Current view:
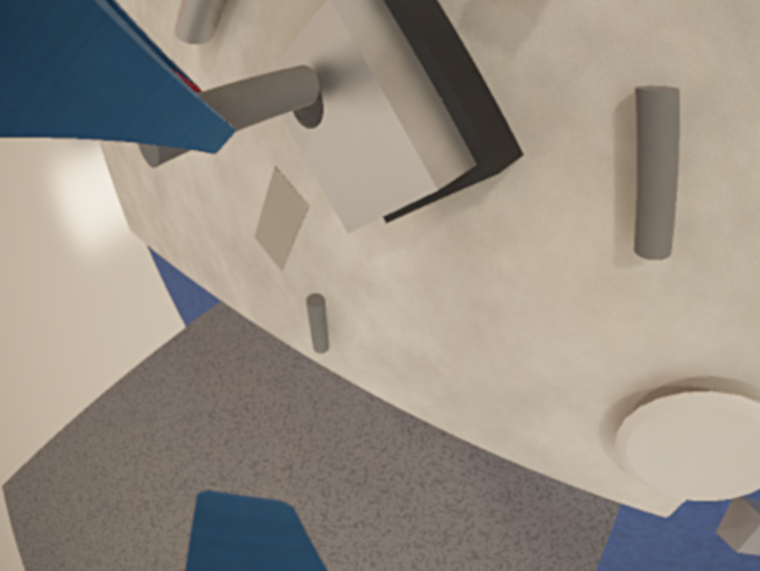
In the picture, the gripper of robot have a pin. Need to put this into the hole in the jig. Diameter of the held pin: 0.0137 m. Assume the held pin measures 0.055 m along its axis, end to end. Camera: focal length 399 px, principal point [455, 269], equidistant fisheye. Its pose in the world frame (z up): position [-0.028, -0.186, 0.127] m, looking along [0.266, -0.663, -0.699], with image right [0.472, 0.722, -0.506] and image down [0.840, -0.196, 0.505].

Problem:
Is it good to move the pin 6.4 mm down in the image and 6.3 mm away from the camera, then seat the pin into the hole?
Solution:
Not yet. Swing the pin's tail end 4.5 degrees away from the camera, pivoting on its tip. Then make that move, and push it straight in.
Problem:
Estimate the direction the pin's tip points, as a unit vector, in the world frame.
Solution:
[-0.03, -0.07, -1.00]
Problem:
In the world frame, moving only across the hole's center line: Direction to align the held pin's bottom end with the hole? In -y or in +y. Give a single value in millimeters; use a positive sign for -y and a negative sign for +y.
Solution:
8.2
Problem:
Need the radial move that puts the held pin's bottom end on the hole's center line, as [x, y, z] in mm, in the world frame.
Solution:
[3.6, -8.2, 0.0]
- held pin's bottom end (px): [303, 85]
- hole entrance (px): [306, 104]
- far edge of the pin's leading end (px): [290, 89]
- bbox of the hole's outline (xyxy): [290, 79, 323, 128]
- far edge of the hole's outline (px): [291, 108]
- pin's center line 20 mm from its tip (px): [254, 100]
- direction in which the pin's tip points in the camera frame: [0.44, -0.51, 0.74]
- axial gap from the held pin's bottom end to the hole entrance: 4.0 mm
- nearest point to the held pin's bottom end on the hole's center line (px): [297, 107]
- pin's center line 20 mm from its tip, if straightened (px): [251, 101]
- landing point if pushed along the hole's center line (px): [313, 83]
